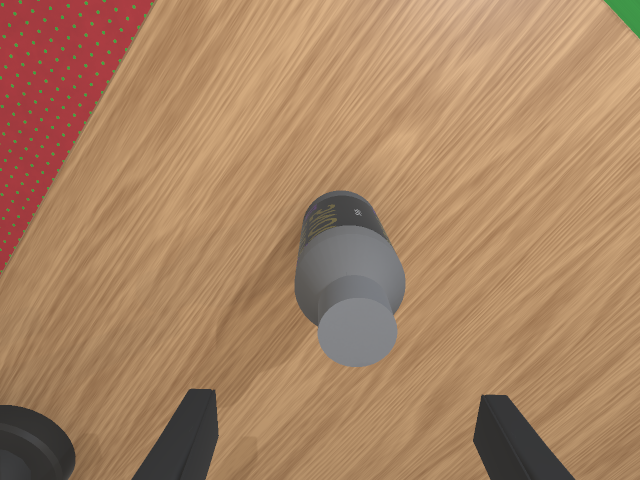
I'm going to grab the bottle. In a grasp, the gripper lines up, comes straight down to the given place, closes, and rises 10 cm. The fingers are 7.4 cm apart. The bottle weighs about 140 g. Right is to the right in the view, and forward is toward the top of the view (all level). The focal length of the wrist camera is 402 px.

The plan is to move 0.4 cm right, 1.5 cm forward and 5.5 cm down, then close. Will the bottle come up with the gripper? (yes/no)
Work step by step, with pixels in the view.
Open fingertips: (257, 283) and (442, 287)
Their height above the table: 10.1 cm
Way in: clear.
The fingers overlap it by 2.4 cm from their tips.
Width at the pads: 3.1 cm
Once gripped, the pads press on it about 30° from head-on.
Weight: about 140 g
Center of mass: (345, 258), 0.7 cm horizontally from the middle of where it's gripped
The pads can hold that.
Answer: yes

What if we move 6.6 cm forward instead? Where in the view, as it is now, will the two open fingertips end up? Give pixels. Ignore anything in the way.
(193, 183) and (512, 191)
